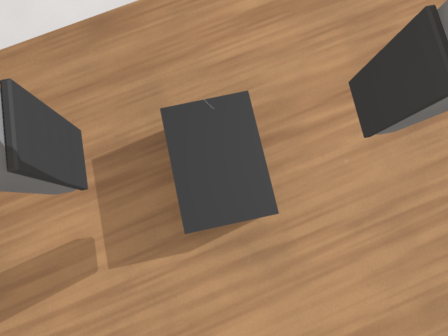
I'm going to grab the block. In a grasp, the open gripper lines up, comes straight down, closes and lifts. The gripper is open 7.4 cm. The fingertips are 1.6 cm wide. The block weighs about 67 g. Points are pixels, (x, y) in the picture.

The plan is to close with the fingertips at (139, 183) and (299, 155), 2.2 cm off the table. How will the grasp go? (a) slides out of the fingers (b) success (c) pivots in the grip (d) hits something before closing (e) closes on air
b
